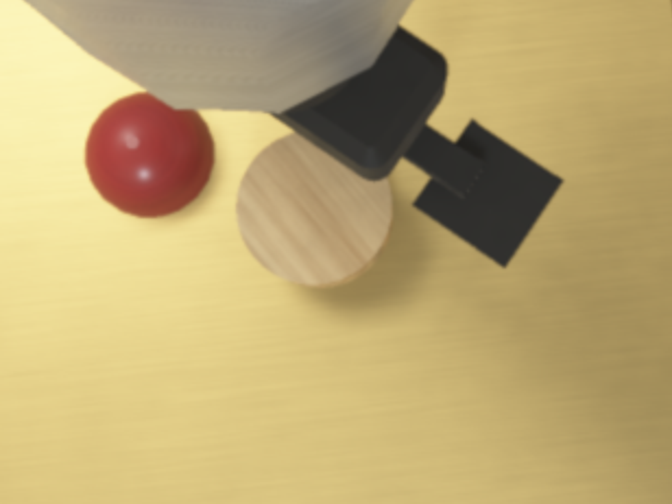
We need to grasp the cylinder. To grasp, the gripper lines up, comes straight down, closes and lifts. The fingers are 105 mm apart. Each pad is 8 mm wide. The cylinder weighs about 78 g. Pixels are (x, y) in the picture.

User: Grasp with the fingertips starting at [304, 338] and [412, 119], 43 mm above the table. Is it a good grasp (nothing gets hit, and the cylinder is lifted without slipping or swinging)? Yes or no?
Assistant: No
